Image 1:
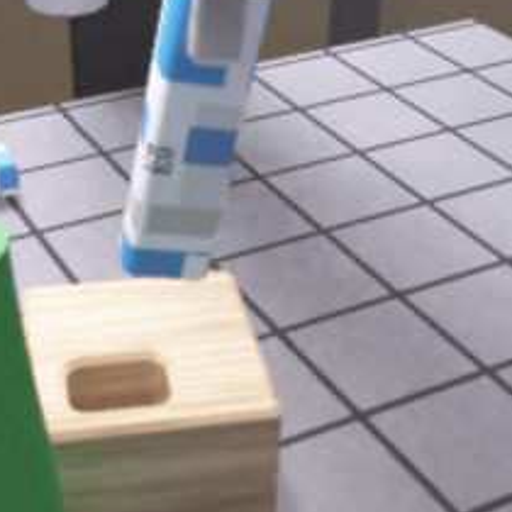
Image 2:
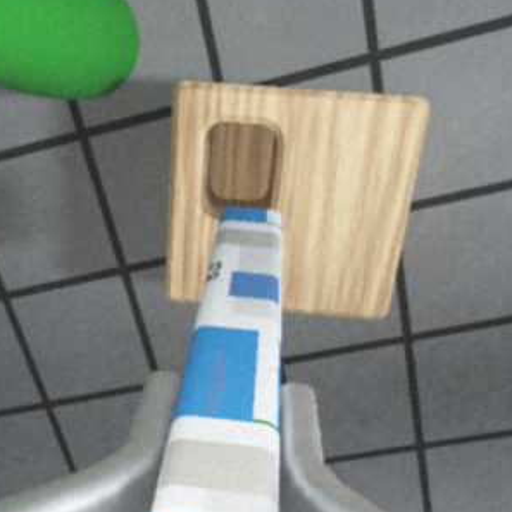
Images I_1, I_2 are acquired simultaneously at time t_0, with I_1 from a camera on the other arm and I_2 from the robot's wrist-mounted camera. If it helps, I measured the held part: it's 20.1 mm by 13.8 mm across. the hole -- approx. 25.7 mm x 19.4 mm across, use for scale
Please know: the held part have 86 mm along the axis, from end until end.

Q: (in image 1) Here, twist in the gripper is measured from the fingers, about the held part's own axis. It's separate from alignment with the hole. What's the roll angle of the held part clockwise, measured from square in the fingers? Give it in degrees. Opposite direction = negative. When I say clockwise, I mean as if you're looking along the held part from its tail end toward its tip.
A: 0
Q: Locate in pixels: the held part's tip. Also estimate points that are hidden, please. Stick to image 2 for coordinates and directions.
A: (248, 248)
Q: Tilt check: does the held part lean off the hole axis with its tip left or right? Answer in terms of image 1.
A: Left
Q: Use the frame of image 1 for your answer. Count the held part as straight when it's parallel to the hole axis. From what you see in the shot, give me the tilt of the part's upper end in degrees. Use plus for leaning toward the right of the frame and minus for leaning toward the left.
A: 11°
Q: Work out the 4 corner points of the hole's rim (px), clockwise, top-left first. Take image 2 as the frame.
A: (205, 120), (280, 125), (269, 225), (199, 219)
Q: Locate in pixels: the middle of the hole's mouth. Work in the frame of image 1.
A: (117, 380)
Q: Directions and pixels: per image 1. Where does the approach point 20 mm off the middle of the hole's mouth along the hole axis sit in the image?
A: (114, 314)
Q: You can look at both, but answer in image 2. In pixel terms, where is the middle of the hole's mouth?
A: (238, 174)
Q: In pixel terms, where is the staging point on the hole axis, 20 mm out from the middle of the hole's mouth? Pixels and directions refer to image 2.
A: (235, 186)
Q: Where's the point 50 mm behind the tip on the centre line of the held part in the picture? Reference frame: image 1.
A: (202, 70)
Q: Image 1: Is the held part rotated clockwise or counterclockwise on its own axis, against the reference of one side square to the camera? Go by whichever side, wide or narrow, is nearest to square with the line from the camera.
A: Counterclockwise
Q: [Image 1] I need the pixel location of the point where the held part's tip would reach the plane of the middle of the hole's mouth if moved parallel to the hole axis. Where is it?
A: (163, 365)
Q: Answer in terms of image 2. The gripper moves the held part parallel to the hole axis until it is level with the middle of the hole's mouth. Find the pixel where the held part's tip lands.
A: (249, 221)
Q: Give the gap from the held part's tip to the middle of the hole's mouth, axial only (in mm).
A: 30 mm
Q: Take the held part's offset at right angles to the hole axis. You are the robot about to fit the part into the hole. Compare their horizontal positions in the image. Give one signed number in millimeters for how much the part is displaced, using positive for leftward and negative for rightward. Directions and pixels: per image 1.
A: -12 mm
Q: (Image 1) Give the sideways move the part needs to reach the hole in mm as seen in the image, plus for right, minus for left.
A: -12 mm
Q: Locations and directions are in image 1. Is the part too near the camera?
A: No
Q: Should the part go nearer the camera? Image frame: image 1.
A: Yes
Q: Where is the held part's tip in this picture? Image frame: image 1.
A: (161, 265)
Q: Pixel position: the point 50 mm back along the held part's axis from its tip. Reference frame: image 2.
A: (232, 381)
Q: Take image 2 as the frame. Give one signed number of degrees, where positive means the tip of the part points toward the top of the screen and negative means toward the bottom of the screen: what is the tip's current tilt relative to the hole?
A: 11
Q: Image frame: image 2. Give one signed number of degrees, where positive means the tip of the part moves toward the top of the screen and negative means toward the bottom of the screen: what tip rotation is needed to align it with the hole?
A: -11
